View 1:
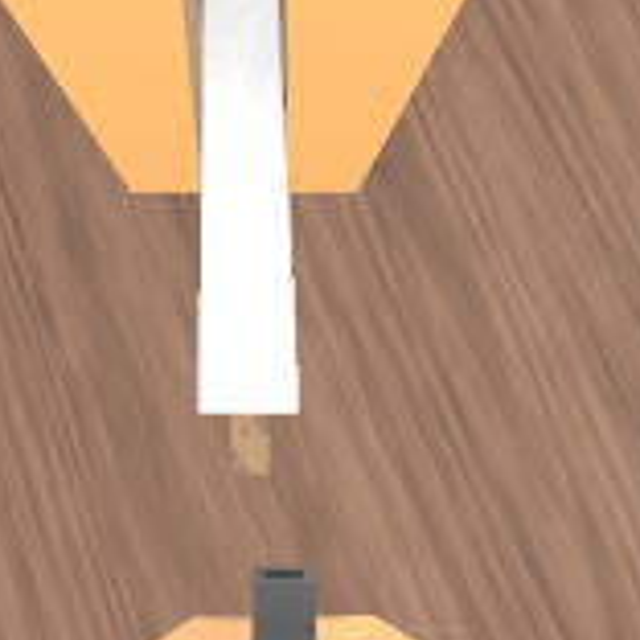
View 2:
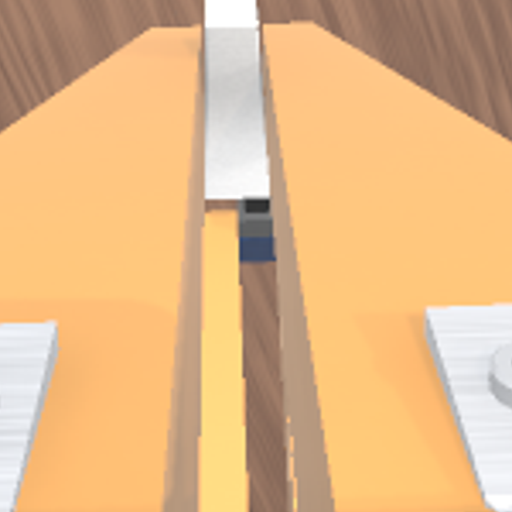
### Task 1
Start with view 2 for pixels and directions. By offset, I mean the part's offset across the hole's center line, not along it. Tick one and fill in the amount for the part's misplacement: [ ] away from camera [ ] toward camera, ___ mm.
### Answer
Toward camera, 1.8 mm

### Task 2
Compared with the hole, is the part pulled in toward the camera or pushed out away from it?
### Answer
Pulled in

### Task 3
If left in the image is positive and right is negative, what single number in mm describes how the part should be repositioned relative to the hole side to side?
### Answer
-3.3 mm

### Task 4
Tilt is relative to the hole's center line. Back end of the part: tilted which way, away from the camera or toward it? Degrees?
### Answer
Toward the camera, 2°

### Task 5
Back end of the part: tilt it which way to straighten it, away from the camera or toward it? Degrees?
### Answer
Away from the camera, 2°

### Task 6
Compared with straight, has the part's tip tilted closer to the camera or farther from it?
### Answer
Farther from the camera.
